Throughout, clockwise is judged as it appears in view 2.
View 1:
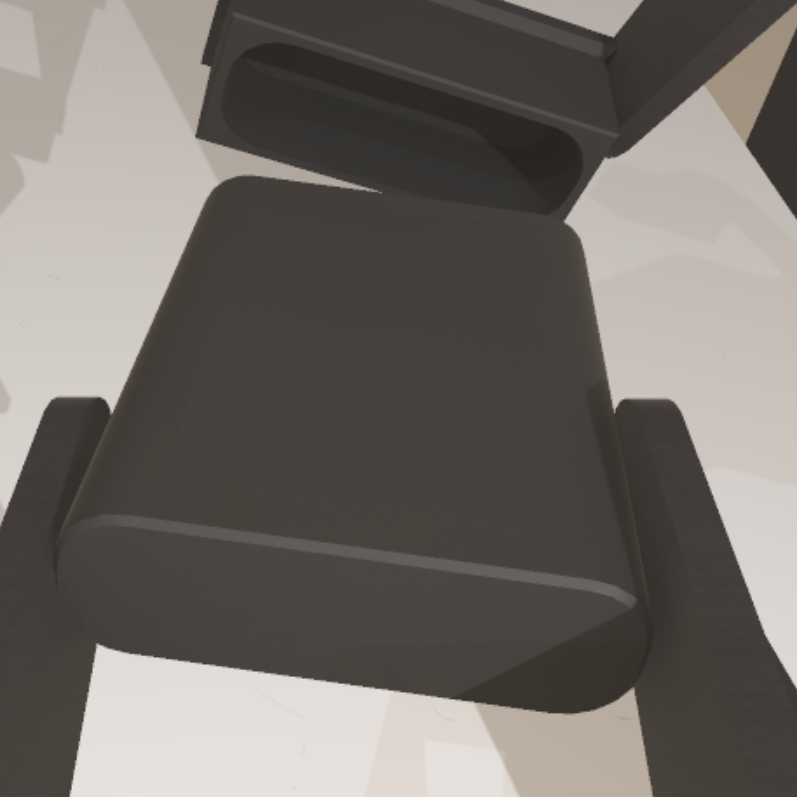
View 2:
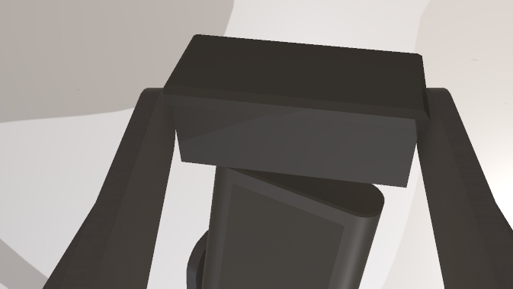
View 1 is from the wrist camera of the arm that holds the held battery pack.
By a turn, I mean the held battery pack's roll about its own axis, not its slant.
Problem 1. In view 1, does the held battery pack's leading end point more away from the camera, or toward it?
Away
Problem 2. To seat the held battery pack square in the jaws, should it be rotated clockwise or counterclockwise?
Clockwise
